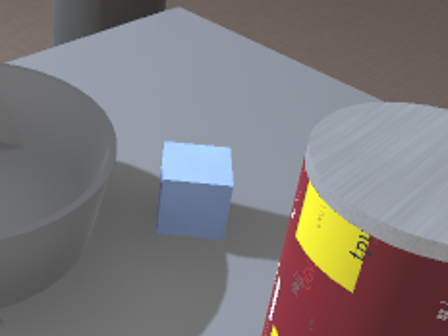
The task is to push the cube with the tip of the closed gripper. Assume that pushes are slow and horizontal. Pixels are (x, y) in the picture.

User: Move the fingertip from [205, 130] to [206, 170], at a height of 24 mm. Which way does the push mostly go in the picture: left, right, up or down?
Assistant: down

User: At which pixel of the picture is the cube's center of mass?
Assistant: [193, 190]

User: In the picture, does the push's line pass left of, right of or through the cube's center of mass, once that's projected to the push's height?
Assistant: Right of it

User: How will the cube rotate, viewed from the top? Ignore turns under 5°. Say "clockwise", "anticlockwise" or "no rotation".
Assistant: clockwise
